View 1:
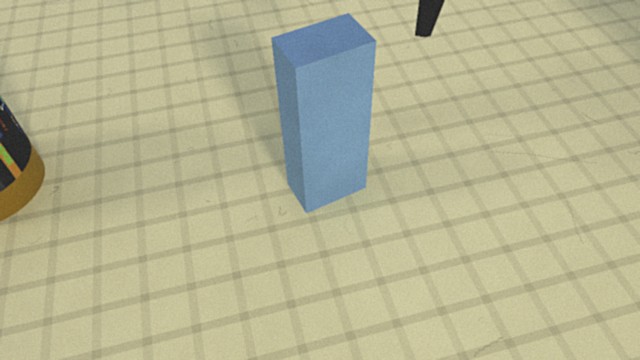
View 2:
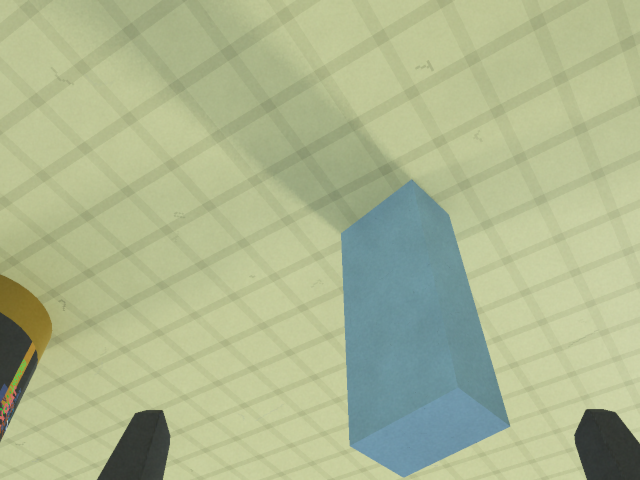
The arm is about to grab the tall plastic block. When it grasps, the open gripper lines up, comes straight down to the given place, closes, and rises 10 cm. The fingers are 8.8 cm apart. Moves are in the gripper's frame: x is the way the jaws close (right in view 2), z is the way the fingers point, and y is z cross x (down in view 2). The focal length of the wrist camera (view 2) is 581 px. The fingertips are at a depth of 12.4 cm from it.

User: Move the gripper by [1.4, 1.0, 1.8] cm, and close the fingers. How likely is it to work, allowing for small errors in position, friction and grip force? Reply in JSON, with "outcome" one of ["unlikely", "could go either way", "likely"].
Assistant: {"outcome": "likely"}
